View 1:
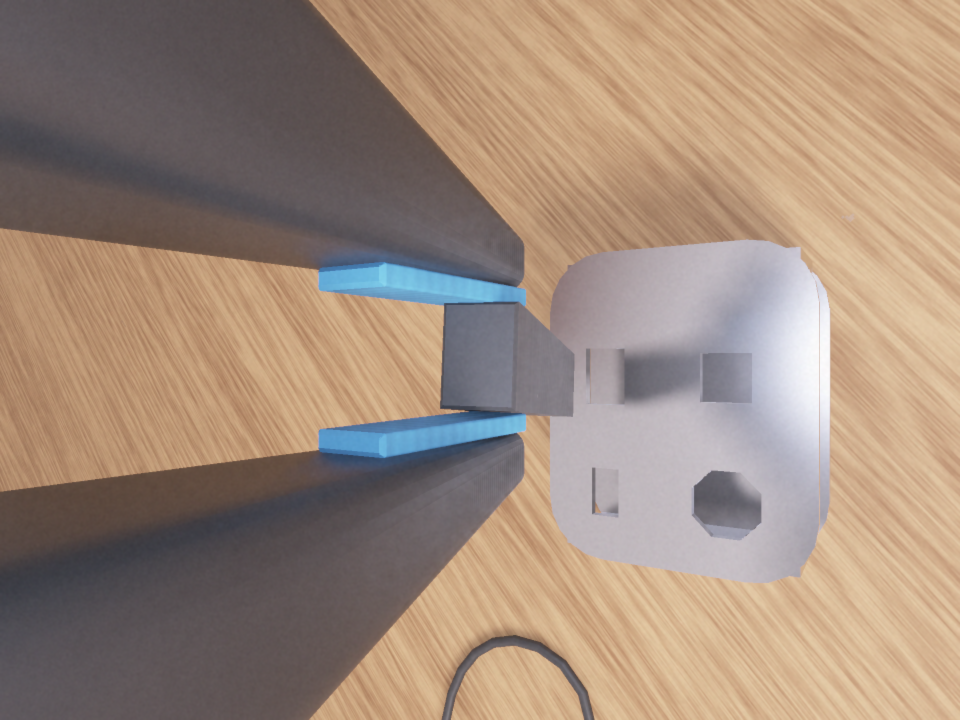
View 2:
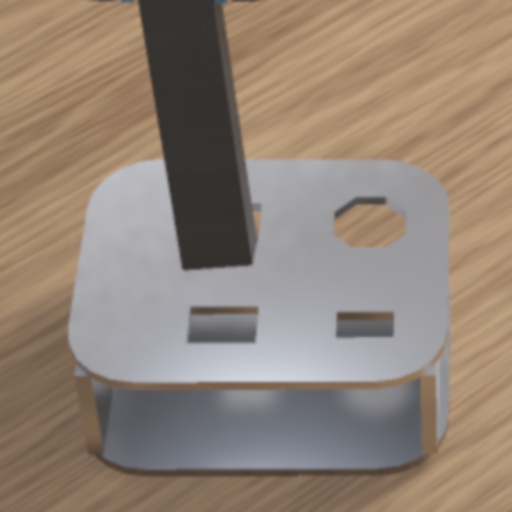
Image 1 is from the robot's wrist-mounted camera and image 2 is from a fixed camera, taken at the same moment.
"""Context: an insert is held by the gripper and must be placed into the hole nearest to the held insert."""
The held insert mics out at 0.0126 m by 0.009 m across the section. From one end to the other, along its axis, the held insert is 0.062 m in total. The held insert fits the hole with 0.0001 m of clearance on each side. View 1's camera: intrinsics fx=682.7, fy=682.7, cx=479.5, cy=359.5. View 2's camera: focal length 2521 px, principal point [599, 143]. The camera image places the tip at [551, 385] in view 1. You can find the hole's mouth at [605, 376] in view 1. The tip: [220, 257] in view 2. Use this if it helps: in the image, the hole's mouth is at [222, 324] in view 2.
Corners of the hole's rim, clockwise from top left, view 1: [586, 348], [624, 348], [624, 405], [586, 404]
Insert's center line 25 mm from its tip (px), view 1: [531, 376]
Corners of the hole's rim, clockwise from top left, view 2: [190, 306], [258, 306], [255, 343], [185, 343]
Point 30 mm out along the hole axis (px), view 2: [210, 211]
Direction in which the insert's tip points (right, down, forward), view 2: [0.07, 0.89, 0.45]
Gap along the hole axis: 21.6 mm
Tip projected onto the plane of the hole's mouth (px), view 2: [228, 337]
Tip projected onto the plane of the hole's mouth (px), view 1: [592, 382]
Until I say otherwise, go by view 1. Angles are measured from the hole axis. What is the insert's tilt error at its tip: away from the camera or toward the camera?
The tip is off by 18° away from the camera.
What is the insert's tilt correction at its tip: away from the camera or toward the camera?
The tip needs 18° toward the camera.
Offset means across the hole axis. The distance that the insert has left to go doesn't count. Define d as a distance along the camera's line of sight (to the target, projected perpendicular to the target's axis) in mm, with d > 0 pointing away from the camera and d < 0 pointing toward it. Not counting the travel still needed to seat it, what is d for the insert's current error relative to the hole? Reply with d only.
3.2
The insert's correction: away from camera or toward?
Toward the camera.
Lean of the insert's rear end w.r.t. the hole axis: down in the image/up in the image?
Up
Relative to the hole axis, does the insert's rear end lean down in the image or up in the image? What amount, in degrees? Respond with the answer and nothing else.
4° up
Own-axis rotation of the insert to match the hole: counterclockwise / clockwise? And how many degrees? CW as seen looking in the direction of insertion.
0°
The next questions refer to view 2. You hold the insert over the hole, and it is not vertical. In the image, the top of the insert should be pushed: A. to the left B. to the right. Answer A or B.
B
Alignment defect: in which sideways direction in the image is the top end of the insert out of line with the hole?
Left
